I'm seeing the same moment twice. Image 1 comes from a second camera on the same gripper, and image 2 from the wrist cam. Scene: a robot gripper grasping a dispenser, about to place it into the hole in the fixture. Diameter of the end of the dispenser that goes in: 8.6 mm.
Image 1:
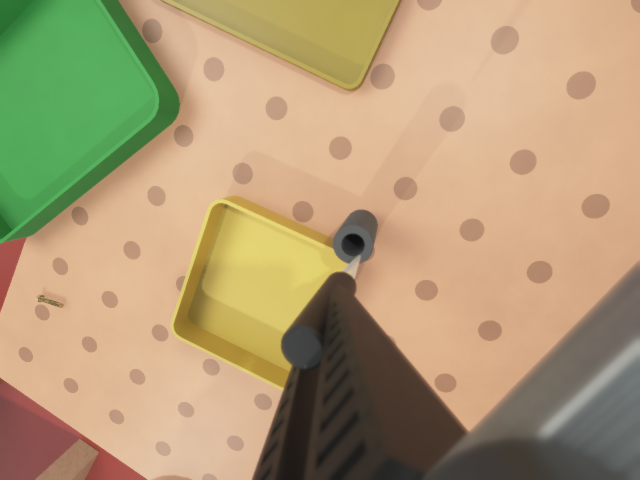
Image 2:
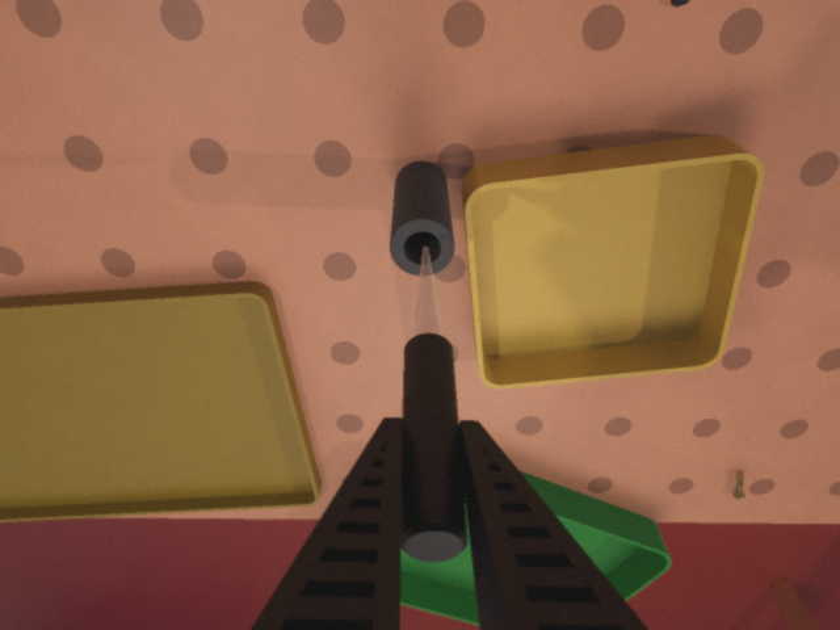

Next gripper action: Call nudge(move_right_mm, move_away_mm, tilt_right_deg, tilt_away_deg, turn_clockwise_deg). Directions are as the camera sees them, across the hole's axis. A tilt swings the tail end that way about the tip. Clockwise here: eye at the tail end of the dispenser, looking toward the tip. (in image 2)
nudge(-1.1, 5.6, 0, -4, 0)
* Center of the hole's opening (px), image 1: (352, 244)
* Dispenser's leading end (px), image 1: (359, 256)
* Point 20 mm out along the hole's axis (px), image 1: (348, 254)
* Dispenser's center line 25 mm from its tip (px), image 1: (351, 269)
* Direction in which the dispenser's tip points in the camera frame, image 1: [0.24, -0.18, 0.95]
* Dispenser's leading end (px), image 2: (425, 248)
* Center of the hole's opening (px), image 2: (422, 248)
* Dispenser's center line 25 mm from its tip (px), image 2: (426, 292)
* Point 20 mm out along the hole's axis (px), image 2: (422, 277)
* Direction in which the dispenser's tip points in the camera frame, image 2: [-0.01, -0.62, 0.79]
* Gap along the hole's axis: 10.5 mm
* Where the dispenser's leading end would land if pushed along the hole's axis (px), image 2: (425, 233)
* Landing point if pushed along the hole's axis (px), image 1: (360, 251)
